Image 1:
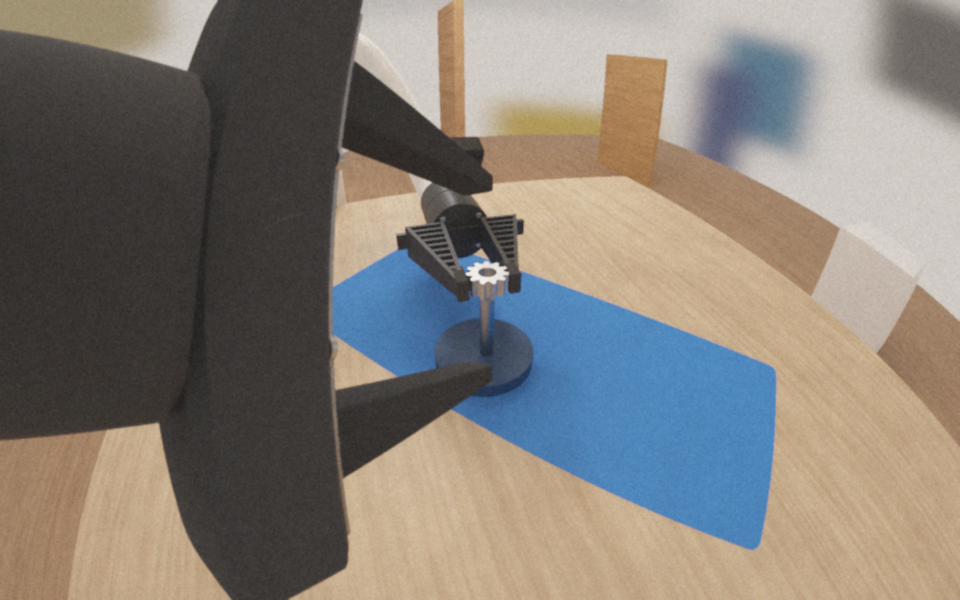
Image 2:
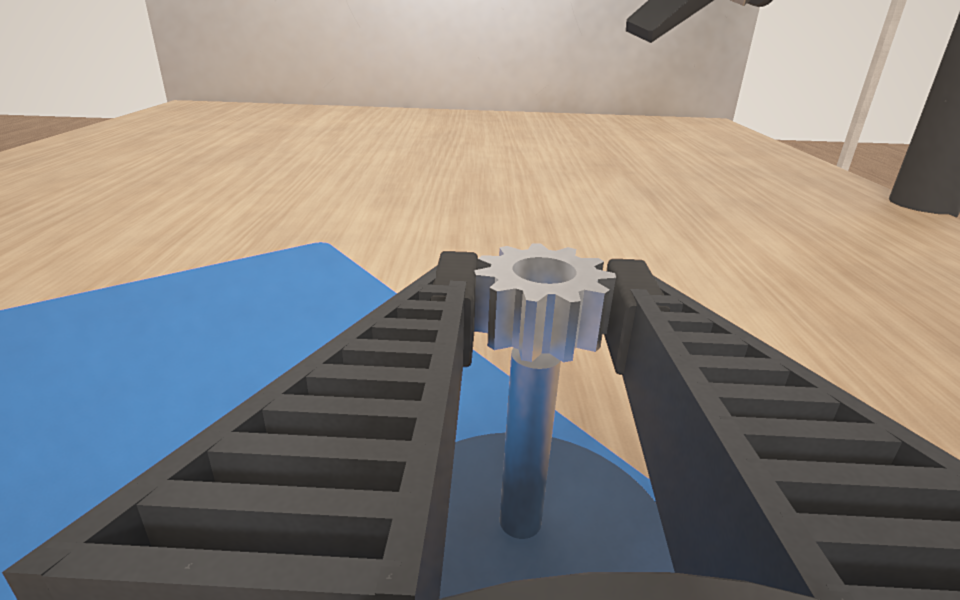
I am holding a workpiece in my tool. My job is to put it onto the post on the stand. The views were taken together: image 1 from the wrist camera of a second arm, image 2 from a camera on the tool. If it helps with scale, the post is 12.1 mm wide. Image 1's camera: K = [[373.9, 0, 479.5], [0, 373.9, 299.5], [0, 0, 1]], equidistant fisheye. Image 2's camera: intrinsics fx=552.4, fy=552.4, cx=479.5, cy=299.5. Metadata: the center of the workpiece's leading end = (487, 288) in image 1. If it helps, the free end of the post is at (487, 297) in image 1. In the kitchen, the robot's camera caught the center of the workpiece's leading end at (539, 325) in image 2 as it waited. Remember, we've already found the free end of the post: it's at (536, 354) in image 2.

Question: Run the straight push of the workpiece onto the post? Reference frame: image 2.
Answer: Yes. It's lined up and straight, so push it straight on.
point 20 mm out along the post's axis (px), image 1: (487, 275)
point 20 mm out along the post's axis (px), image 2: (543, 279)
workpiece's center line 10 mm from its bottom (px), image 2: (542, 287)
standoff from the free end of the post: 8 mm
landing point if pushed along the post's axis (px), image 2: (536, 354)
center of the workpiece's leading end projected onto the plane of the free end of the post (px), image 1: (487, 297)
